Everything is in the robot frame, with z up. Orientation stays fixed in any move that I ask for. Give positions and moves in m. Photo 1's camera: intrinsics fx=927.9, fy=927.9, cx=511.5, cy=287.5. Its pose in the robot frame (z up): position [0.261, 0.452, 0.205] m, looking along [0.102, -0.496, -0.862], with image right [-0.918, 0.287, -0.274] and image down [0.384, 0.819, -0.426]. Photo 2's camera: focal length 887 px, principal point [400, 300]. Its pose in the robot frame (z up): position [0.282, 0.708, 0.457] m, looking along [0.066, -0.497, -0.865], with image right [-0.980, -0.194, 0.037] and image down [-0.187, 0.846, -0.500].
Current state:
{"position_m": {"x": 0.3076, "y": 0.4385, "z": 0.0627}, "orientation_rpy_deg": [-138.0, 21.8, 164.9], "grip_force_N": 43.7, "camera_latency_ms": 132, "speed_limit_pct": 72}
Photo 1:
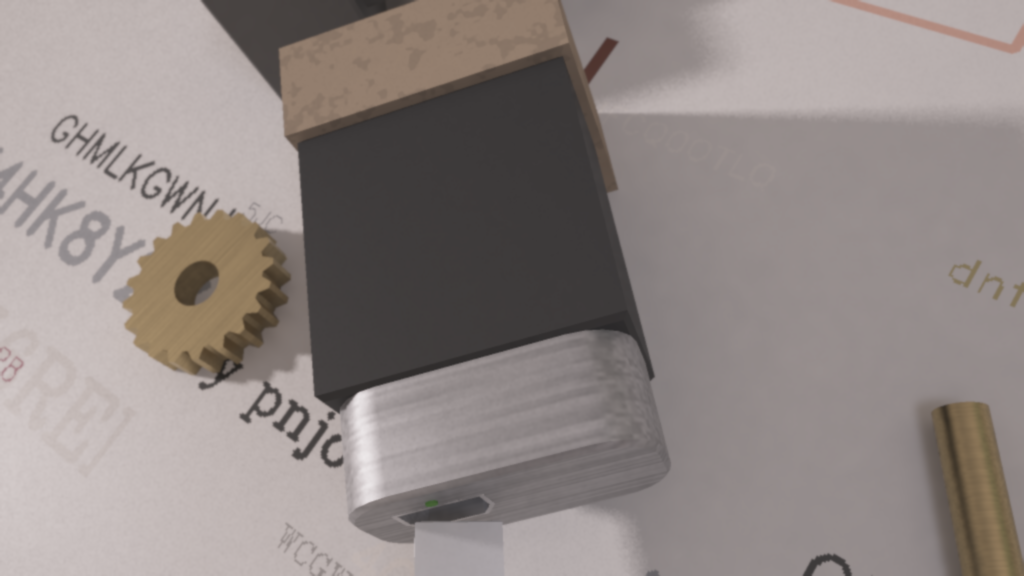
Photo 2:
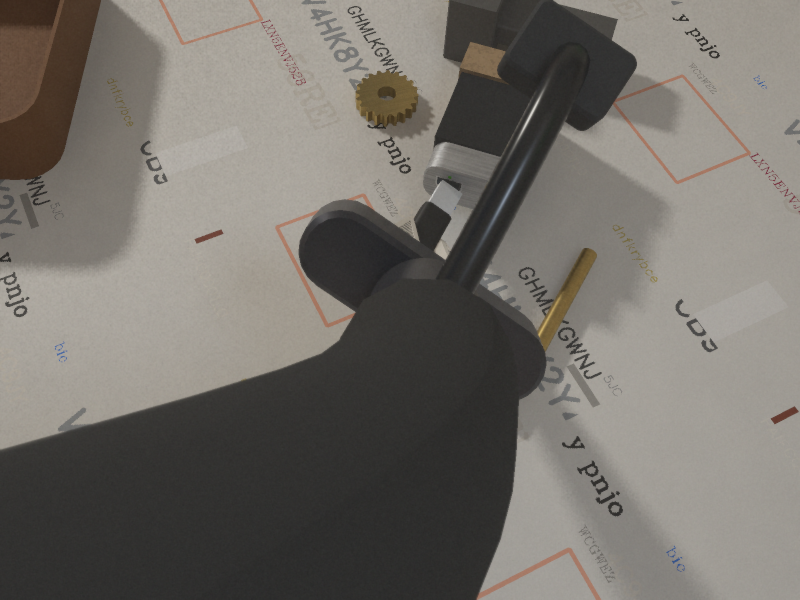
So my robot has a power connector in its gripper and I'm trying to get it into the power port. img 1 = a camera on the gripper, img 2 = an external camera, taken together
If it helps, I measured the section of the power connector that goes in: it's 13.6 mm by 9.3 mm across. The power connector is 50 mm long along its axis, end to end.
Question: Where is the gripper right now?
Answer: {"x": 0.3076, "y": 0.4385, "z": 0.0627}
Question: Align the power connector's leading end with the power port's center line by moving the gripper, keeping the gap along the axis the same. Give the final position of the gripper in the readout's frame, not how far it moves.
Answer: {"x": 0.3087, "y": 0.4384, "z": 0.0631}
